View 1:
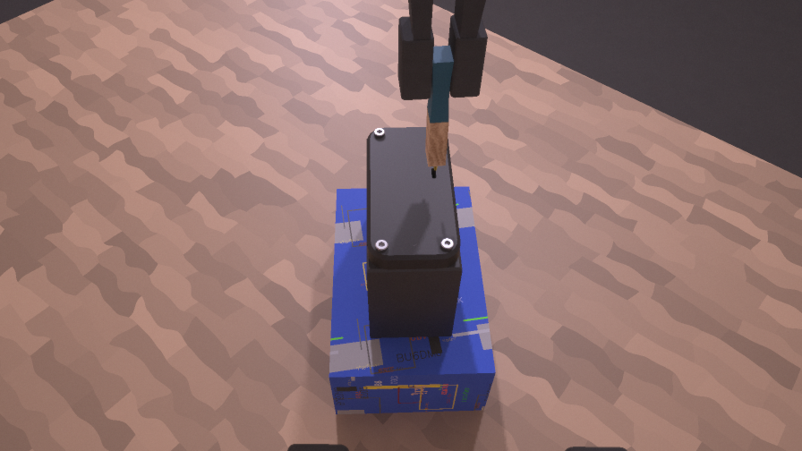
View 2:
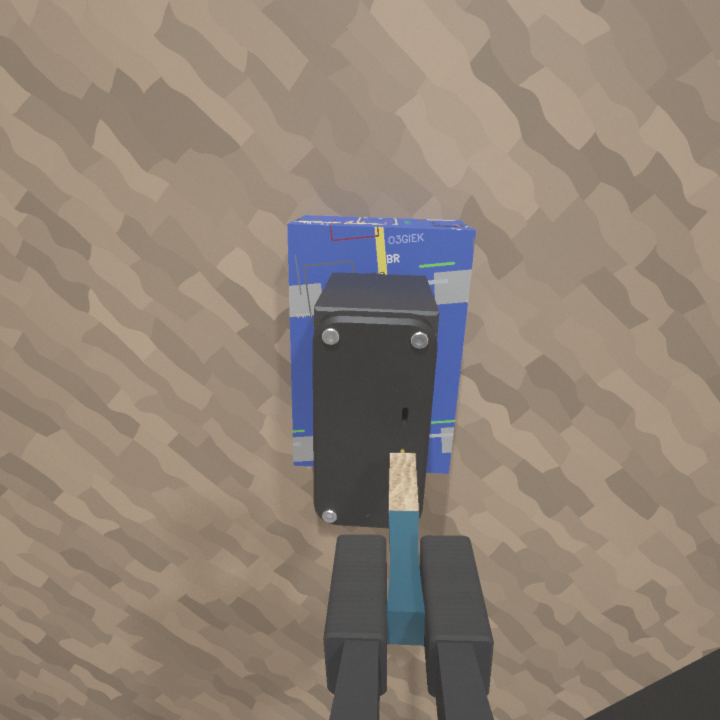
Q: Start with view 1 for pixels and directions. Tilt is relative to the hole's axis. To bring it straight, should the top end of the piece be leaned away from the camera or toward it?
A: Lean it 2 degrees away from the camera.
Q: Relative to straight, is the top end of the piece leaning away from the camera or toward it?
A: It leans 2 degrees toward the camera.
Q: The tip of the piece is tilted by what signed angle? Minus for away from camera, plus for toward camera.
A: -2°
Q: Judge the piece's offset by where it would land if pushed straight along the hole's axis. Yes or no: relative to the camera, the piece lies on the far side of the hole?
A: No
